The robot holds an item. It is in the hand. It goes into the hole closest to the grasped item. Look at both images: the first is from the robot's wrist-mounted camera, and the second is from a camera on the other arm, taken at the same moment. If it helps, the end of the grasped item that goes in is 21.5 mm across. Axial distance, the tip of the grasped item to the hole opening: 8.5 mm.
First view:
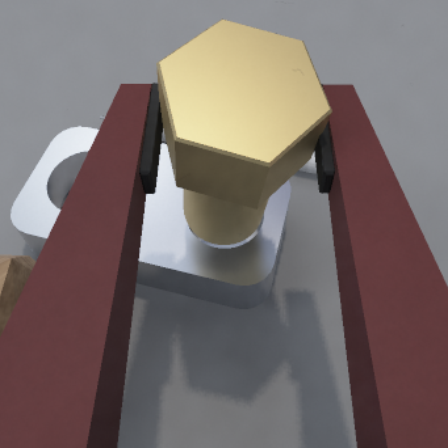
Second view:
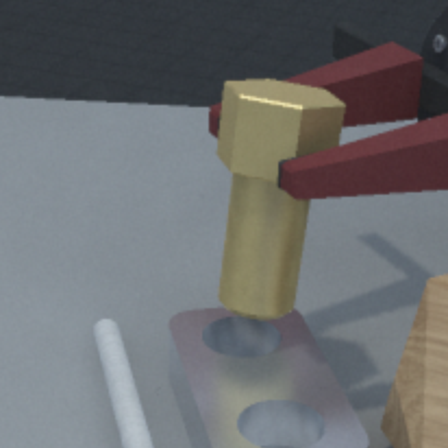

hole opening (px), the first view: [225, 212]
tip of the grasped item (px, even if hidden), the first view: [223, 209]
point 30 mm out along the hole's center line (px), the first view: [223, 151]
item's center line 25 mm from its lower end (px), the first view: [230, 168]
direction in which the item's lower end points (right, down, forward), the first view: [-0.11, 0.49, 0.86]
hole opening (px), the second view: [241, 336]
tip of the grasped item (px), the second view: [255, 307]
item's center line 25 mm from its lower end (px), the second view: [267, 220]
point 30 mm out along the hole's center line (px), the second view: [245, 238]
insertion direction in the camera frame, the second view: [-0.04, 0.79, 0.61]
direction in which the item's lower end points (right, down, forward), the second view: [-0.12, 0.87, 0.49]
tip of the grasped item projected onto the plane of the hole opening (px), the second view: [253, 334]
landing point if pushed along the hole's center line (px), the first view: [223, 224]

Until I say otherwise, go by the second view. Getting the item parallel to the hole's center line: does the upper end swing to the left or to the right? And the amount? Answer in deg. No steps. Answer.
4.7° left

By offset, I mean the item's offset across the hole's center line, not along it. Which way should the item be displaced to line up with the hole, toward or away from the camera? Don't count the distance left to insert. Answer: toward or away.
toward

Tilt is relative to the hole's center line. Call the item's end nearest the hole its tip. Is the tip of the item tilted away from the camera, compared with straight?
No

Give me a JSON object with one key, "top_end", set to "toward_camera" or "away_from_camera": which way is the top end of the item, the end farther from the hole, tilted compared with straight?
{"top_end": "away_from_camera"}

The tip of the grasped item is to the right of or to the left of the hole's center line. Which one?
right

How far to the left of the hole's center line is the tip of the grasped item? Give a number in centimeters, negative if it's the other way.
-0.3

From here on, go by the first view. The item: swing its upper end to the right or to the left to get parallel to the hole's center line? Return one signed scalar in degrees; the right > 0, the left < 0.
-4.5

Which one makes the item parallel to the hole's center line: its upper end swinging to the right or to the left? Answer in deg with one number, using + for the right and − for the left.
-4.5
